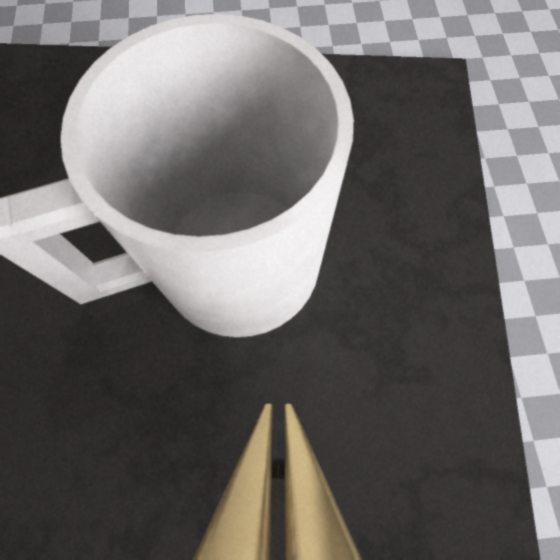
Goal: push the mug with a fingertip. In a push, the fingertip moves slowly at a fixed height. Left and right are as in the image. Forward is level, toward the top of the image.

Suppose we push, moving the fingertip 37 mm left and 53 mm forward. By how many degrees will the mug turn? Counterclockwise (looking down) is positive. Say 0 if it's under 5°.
-24

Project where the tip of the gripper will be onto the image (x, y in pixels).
(184, 272)

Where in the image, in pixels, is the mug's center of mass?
(213, 222)

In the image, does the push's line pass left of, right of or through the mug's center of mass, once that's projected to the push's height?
Left of it

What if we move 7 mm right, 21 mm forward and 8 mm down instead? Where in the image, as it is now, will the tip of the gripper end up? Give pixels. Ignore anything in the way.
(295, 356)
